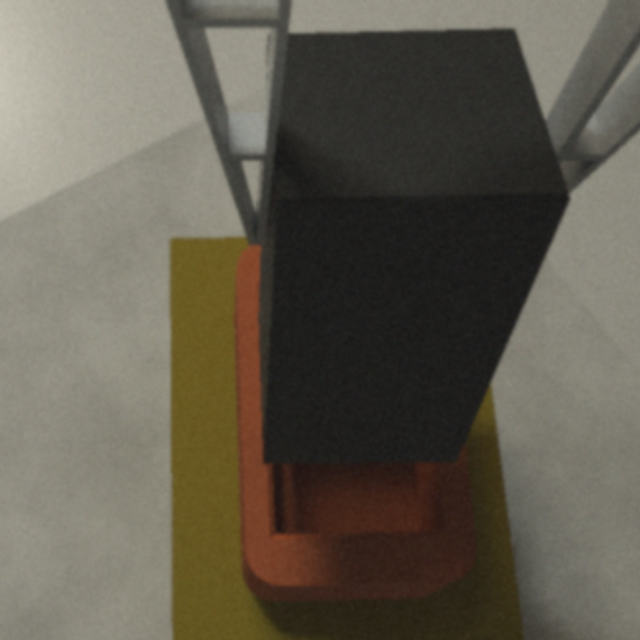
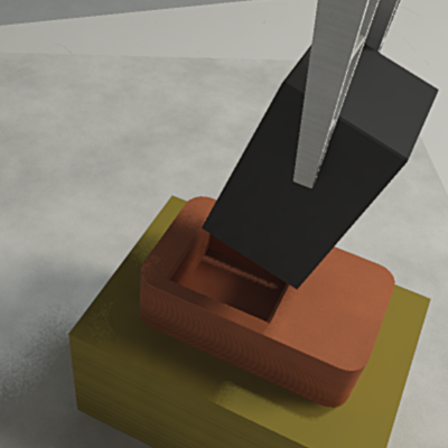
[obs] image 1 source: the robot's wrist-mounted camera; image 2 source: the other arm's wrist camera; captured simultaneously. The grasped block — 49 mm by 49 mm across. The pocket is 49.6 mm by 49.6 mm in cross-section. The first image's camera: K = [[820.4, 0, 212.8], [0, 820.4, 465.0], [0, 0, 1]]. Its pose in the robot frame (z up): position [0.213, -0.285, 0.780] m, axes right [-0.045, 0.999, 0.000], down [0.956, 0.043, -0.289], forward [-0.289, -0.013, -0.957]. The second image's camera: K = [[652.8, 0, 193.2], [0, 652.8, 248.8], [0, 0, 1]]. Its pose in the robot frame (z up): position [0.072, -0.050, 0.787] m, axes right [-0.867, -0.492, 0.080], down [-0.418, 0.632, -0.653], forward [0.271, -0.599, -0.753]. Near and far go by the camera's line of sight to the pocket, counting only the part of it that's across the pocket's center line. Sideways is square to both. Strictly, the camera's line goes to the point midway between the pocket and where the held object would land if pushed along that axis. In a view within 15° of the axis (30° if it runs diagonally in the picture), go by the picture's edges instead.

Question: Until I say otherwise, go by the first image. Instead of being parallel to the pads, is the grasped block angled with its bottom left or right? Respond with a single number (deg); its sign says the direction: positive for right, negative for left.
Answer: 1.4
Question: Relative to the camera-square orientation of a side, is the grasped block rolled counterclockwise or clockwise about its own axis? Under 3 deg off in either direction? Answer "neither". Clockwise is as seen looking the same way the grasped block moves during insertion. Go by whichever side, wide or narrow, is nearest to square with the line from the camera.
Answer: Counterclockwise
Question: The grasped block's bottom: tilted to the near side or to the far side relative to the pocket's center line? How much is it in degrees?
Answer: 12.4 deg to the near side
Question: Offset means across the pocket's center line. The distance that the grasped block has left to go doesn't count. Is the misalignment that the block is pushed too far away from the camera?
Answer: Yes
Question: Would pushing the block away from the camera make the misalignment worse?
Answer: Yes
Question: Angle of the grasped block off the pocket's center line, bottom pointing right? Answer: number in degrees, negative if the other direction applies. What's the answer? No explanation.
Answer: 7.7
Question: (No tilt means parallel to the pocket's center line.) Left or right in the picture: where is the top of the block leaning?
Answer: Left
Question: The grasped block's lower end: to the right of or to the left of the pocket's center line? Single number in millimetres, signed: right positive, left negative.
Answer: -9
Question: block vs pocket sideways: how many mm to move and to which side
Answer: 9 mm, right
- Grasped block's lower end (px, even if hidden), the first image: (351,387)
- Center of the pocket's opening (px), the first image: (355,450)
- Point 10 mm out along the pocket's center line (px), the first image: (360,439)
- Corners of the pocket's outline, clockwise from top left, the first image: (268,375), (429,372), (446,529), (275,533)
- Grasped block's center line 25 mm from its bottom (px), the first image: (363,325)
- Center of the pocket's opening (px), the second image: (238,262)
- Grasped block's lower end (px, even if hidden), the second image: (269,224)
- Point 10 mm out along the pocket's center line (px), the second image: (241,248)
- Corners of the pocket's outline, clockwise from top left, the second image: (213,211), (303,247), (267,320), (169,277)
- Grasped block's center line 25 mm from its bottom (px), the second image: (293,190)
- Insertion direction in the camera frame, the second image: [-0.08, 0.65, 0.75]
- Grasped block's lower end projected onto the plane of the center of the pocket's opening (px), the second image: (260,262)
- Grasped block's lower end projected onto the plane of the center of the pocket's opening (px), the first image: (336,421)
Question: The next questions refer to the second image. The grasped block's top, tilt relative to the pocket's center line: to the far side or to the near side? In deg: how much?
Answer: 2.2 deg to the near side
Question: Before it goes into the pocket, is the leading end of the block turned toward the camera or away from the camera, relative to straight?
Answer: away
